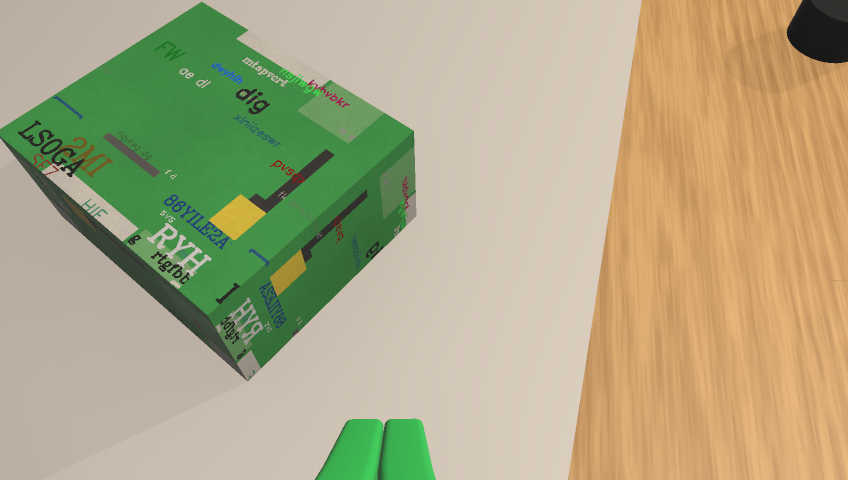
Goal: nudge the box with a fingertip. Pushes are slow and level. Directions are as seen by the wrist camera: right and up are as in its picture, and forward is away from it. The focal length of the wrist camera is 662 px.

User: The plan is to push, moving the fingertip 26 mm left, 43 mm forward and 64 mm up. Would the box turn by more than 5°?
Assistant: Yes.
